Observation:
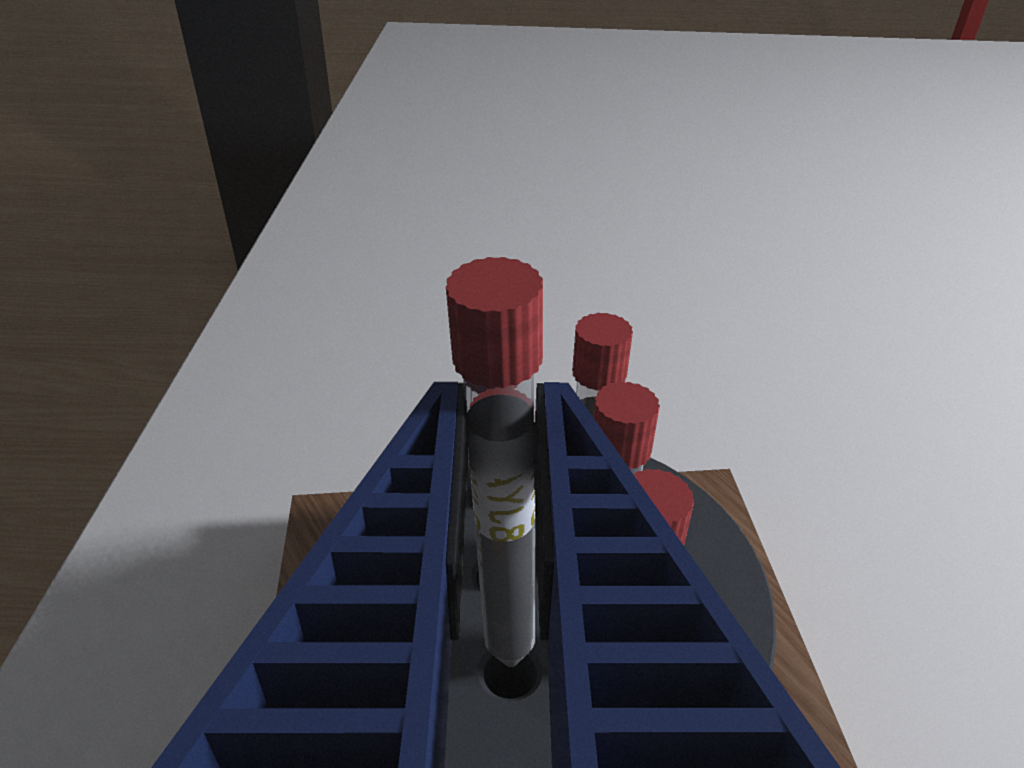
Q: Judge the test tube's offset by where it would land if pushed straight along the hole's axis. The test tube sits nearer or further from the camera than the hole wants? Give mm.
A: Nearer, 1 mm.
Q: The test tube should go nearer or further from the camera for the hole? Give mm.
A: Further, 1 mm.
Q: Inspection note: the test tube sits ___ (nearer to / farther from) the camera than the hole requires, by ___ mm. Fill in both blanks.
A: Nearer to, 1 mm
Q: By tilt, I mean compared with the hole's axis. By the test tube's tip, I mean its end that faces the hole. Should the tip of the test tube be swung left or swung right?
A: It should be swung left.
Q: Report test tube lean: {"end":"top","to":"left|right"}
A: {"end":"top","to":"left"}
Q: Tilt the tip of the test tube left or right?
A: Left
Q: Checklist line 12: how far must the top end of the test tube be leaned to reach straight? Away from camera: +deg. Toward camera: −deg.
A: 1.7°
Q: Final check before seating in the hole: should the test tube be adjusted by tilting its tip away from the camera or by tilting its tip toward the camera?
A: It should be adjusted by tilting its tip 1.7° toward the camera.
